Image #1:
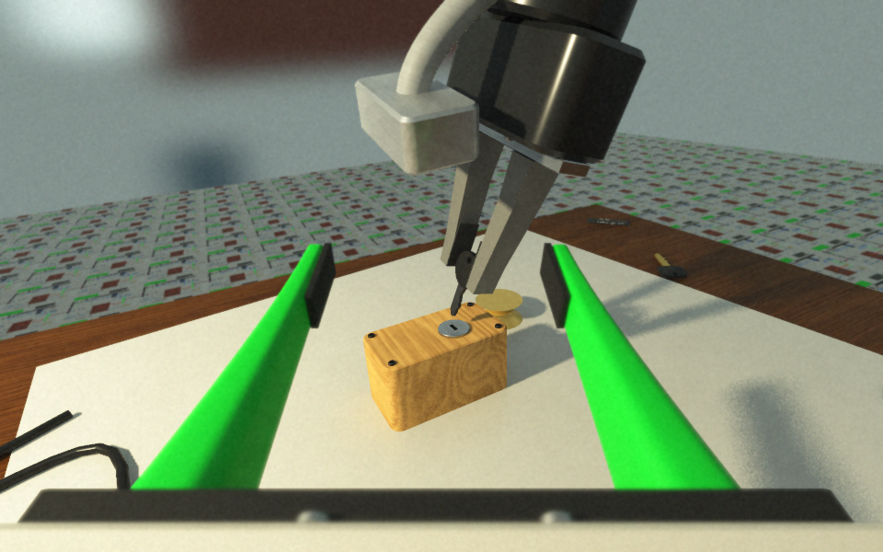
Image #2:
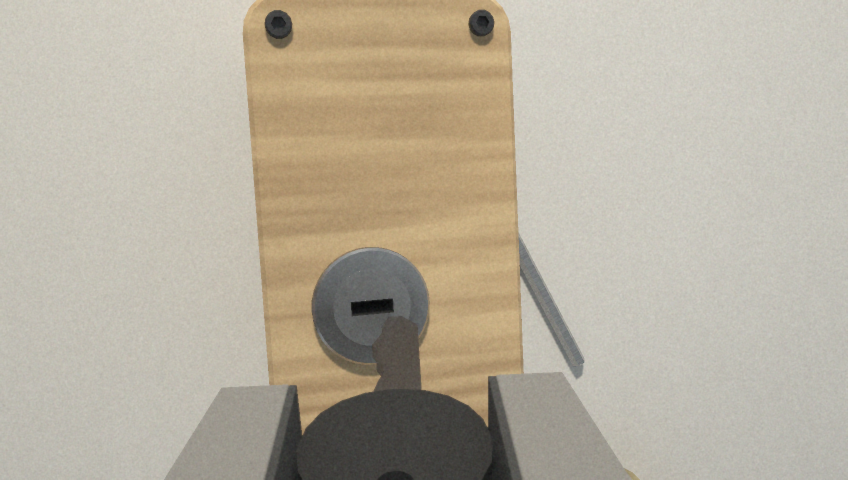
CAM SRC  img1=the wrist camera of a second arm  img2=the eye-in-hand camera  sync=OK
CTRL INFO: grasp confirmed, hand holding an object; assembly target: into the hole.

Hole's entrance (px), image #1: (453, 327)
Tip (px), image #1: (453, 315)
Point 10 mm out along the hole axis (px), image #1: (452, 312)
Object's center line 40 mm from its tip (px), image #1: (472, 256)
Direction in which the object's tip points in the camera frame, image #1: [-0.26, 0.86, 0.43]
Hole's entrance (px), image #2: (372, 307)
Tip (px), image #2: (395, 322)
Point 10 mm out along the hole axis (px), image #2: (381, 319)
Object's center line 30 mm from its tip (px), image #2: (395, 447)
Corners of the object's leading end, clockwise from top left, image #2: (388, 316), (401, 316), (402, 328), (389, 328)
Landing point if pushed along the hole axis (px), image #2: (388, 313)
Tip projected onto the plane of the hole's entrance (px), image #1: (453, 324)

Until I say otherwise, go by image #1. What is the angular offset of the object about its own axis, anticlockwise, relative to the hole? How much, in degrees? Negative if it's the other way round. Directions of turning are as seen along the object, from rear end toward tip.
+1

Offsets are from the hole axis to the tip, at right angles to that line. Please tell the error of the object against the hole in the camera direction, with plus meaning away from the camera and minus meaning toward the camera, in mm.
+2.9 mm

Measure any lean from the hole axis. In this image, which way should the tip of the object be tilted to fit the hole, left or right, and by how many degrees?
Right, 19 degrees

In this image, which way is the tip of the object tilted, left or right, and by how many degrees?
Left, 19 degrees
